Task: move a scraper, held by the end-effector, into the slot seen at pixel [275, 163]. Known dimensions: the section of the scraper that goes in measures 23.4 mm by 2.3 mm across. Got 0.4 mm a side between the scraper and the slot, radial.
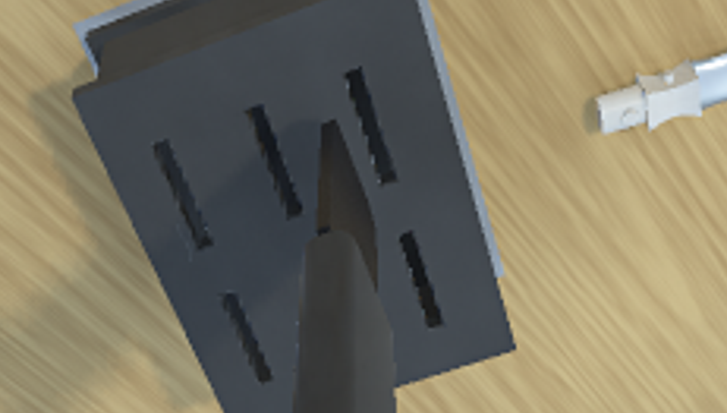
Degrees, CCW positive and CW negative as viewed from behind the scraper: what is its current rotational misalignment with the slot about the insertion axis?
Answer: 3°
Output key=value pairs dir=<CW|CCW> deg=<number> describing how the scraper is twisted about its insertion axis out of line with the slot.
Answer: dir=CCW deg=3
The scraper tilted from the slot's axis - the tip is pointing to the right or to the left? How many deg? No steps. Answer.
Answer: Right, 4 deg
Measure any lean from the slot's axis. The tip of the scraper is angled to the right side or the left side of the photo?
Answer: It is angled to the right side.
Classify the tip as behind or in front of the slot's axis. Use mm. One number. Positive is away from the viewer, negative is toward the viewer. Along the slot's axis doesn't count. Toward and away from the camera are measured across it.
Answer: -3
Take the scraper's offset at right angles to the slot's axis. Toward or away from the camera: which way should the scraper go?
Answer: Away from the camera
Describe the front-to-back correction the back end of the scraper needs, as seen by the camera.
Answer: Leaning away from the camera
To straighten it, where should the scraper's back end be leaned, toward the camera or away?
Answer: It should be leaned away from the camera.
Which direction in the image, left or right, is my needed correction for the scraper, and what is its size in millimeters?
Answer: Left, 15 mm
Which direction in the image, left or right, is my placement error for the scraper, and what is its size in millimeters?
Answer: Right, 15 mm
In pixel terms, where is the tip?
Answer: (349, 161)
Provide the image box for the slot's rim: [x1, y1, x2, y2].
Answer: [246, 105, 302, 218]
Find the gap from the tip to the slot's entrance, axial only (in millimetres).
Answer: 9 mm
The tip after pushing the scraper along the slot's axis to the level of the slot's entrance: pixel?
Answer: (347, 142)
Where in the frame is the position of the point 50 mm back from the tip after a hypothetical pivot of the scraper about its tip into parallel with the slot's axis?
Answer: (369, 292)
